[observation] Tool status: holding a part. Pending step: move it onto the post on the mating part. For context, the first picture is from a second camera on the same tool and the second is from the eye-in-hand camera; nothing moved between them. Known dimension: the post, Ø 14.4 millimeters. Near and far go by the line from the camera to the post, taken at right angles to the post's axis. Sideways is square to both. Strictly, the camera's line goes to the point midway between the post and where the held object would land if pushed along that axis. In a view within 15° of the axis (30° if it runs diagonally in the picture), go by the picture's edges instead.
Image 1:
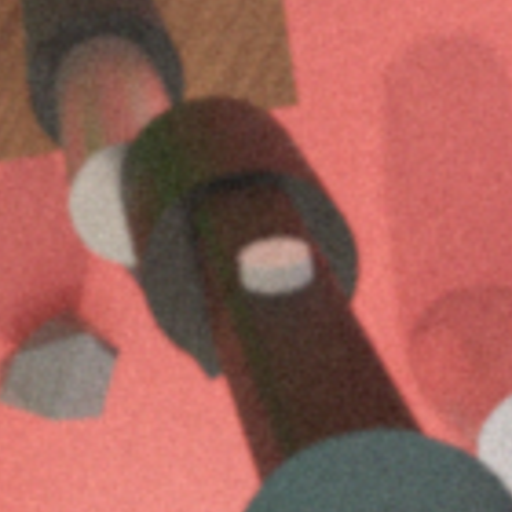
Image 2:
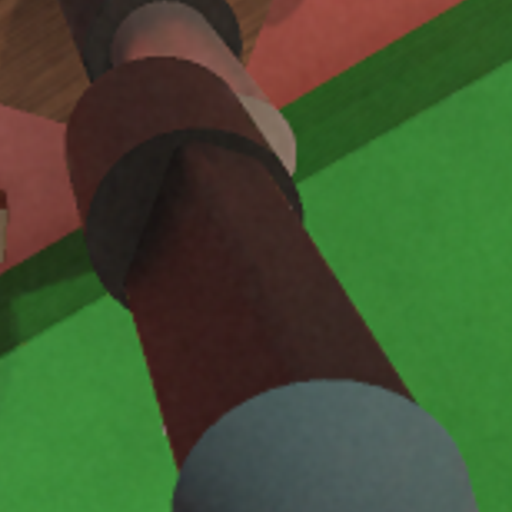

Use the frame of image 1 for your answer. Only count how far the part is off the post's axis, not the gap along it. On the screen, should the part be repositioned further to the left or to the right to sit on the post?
It should be repositioned further to the left.

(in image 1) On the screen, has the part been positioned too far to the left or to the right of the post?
It has been positioned too far to the right.
